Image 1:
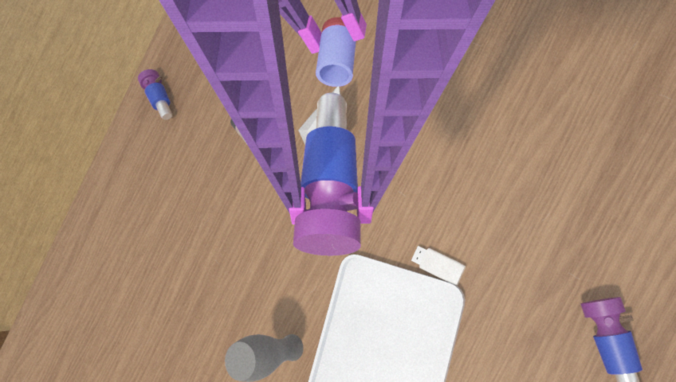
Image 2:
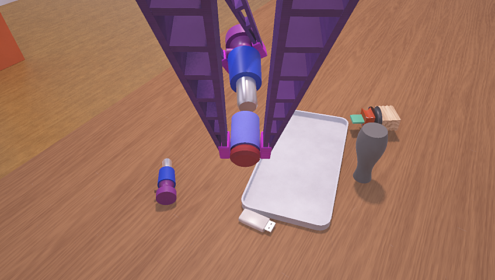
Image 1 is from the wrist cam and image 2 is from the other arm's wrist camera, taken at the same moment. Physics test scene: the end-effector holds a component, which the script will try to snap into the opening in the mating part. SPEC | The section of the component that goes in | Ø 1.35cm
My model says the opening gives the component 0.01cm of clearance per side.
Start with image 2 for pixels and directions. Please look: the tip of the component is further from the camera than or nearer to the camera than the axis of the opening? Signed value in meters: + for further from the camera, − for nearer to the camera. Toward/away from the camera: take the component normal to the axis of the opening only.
0.003
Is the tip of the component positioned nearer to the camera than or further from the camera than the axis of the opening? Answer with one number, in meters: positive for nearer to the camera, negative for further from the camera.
-0.003
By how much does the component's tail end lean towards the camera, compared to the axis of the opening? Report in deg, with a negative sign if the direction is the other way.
-1.7
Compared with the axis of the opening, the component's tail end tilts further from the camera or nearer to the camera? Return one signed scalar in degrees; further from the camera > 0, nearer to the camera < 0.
1.7
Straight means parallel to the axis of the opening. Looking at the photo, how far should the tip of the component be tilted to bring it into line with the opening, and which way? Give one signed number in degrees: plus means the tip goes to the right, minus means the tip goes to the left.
-3.4°
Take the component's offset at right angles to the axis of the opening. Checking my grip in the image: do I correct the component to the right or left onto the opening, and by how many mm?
Left, 1 mm
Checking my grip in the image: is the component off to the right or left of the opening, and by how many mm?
Right, 1 mm
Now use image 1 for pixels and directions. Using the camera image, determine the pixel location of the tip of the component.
[332, 100]
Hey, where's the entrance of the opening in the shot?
[334, 74]
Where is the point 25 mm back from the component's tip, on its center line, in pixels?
[330, 146]
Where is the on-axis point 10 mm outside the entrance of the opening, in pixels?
[332, 91]
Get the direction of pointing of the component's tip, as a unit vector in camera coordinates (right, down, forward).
[0.03, -0.90, 0.44]
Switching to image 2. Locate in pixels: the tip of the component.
[247, 107]
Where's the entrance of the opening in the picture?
[245, 119]
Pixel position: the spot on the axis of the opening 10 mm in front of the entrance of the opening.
[245, 107]
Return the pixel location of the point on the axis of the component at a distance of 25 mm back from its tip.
[245, 80]
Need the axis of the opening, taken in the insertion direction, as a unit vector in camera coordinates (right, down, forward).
[-0.01, 0.83, -0.56]
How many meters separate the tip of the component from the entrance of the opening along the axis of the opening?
0.012 m
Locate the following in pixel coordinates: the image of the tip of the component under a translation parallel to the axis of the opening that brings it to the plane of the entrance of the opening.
[247, 122]
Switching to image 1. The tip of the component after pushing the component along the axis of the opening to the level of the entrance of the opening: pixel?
[334, 79]
